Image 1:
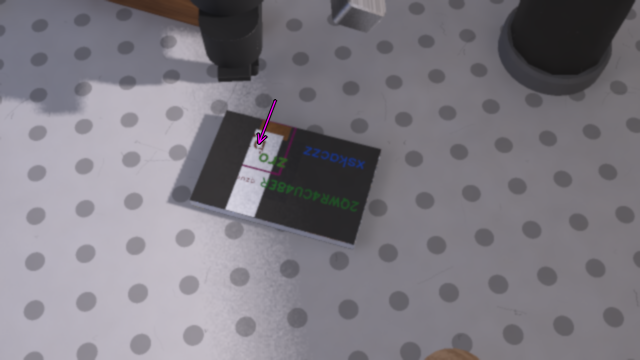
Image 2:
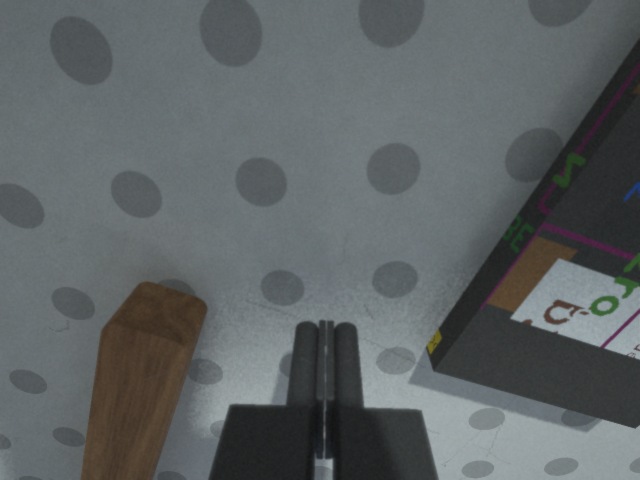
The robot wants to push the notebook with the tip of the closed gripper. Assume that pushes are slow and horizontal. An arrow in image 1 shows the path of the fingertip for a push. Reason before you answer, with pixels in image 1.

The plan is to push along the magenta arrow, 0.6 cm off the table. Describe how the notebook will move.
Center of mass: (287, 177)
Path: (275, 100) to (259, 142)
Looking along the push, its line passes 3.0 cm right of the center of mass.
Pushing on the right turns it counterclockwise.
Answer: It slides, and turns counterclockwise by about 15° (seen from above).
